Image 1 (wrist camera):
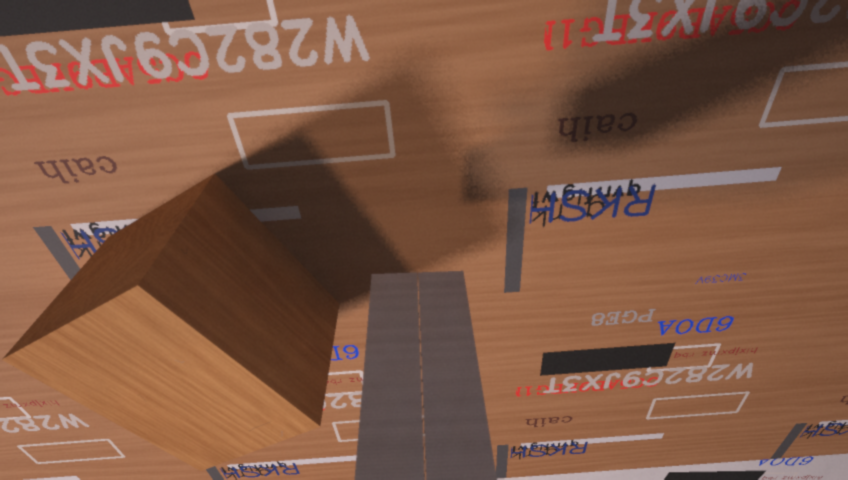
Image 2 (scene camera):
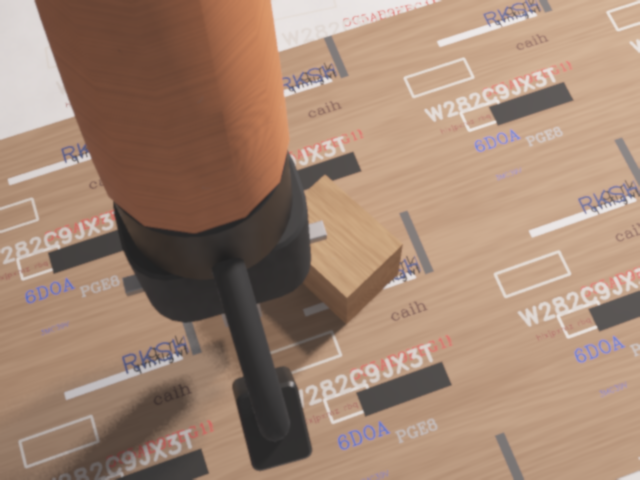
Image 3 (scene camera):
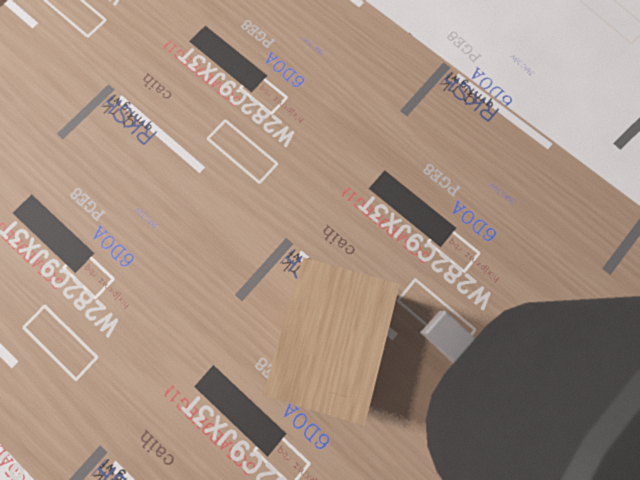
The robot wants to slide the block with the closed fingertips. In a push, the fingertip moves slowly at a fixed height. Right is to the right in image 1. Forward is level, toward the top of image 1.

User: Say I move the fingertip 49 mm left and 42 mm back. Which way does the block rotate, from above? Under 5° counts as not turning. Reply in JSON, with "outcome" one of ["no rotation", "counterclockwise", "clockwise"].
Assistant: {"outcome": "clockwise"}

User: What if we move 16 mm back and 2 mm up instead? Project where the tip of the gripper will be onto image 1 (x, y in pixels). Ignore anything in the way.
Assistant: [419, 343]
